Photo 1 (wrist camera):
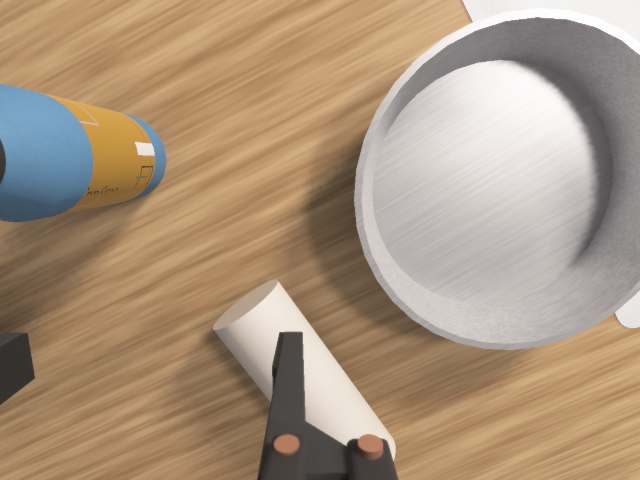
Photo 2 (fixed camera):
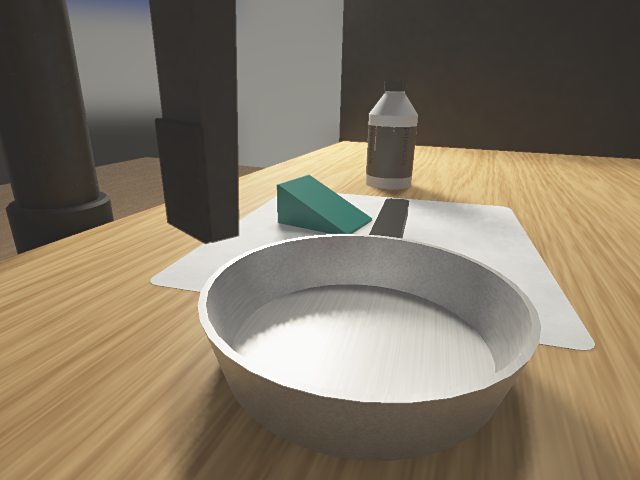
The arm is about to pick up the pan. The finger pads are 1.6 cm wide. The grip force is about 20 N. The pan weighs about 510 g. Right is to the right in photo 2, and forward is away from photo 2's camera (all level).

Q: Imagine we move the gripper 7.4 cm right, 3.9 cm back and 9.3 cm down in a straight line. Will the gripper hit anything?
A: Yes
